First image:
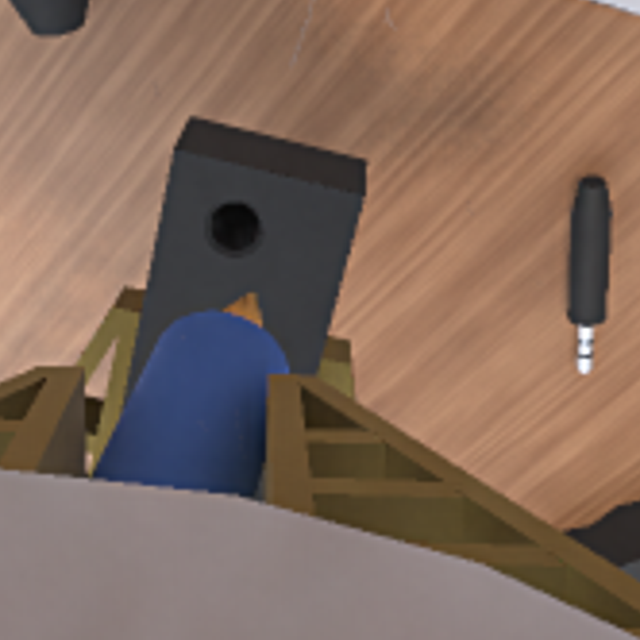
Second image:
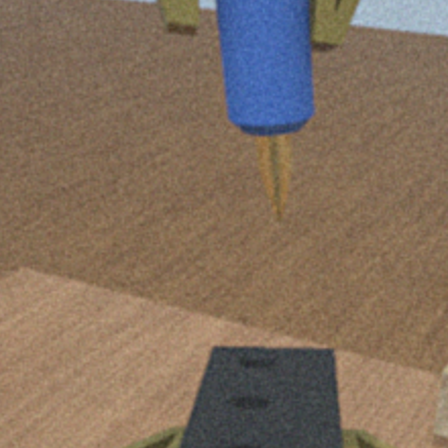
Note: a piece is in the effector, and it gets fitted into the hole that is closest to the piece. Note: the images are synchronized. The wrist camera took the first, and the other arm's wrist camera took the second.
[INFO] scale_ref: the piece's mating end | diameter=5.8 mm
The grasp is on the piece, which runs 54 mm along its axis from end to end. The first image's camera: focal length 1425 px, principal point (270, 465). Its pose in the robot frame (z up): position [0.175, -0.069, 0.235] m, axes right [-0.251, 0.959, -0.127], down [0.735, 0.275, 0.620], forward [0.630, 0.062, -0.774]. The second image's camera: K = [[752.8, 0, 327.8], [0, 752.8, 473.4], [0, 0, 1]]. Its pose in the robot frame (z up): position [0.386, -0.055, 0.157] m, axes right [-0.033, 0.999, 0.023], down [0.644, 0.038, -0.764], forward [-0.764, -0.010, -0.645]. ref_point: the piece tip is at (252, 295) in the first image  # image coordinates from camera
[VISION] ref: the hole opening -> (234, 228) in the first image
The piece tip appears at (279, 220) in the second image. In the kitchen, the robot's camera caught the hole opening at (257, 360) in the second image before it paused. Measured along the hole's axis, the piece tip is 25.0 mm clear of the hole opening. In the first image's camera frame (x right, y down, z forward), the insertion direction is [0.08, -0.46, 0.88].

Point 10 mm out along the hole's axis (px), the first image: (226, 255)
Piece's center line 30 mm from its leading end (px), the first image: (190, 448)
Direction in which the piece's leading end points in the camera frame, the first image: [0.18, -0.56, 0.81]
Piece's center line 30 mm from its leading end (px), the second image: (263, 17)
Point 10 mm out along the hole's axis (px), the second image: (257, 308)
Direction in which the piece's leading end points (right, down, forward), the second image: [0.04, 0.80, 0.60]
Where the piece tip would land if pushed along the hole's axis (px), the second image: (280, 357)
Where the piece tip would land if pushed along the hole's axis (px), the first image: (269, 222)
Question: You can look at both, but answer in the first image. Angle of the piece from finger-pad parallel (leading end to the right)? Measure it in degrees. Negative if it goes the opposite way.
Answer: +10
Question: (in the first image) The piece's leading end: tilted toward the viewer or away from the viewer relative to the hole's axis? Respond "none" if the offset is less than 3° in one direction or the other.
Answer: Toward
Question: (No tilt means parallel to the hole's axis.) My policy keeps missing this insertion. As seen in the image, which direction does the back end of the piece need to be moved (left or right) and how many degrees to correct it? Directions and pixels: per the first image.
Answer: Right, 4 degrees
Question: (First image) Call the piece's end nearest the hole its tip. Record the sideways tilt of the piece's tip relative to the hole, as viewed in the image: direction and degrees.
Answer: Right, 4°
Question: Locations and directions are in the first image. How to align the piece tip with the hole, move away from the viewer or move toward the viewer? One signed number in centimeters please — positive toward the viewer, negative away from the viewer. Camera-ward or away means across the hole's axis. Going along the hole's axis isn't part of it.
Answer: -0.2
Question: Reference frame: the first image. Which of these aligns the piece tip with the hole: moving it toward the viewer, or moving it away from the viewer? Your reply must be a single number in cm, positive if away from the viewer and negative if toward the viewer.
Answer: +0.2
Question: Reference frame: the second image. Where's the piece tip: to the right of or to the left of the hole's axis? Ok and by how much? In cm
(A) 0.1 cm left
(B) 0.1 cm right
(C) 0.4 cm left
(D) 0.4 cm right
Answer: D
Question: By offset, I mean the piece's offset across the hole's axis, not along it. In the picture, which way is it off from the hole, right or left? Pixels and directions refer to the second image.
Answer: right
